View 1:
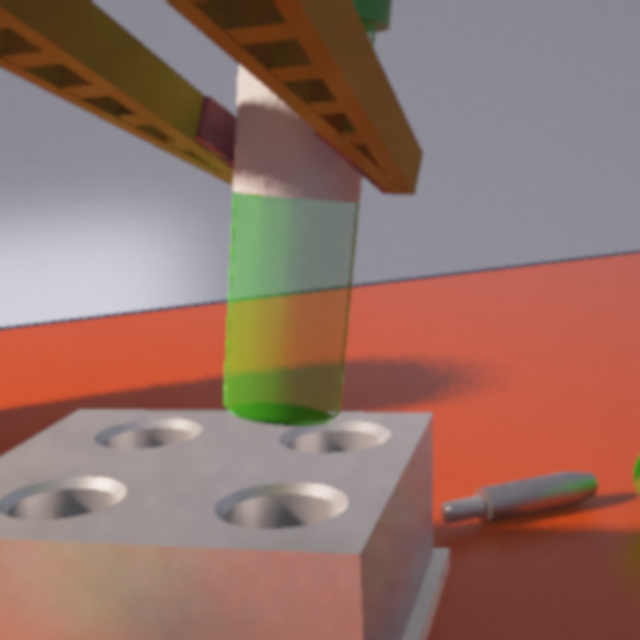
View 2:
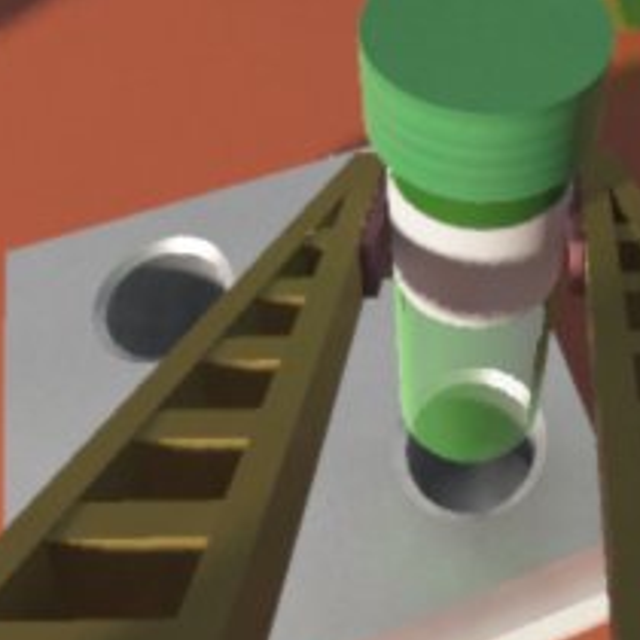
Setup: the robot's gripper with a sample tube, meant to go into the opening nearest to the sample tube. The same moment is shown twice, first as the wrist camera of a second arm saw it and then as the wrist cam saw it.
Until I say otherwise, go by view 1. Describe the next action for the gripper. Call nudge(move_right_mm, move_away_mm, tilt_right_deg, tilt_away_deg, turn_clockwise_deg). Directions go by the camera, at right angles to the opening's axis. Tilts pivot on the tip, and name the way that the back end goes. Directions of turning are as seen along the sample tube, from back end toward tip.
nudge(-1.2, 0.5, -8, -2, 0)
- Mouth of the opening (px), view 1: (281, 504)
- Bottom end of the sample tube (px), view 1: (281, 414)
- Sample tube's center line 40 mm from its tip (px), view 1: (301, 135)
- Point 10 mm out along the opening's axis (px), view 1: (276, 446)
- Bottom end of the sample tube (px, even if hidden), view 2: (471, 398)
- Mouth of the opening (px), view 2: (470, 441)
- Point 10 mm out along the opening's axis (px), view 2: (465, 415)
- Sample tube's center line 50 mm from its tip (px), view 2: (482, 142)
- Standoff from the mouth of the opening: 15.3 mm
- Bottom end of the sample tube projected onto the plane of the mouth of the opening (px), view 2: (478, 439)
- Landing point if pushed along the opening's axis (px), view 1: (288, 505)

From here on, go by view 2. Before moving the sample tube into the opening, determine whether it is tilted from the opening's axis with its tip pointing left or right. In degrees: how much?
Left, 7°

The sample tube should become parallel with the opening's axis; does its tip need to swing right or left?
Right
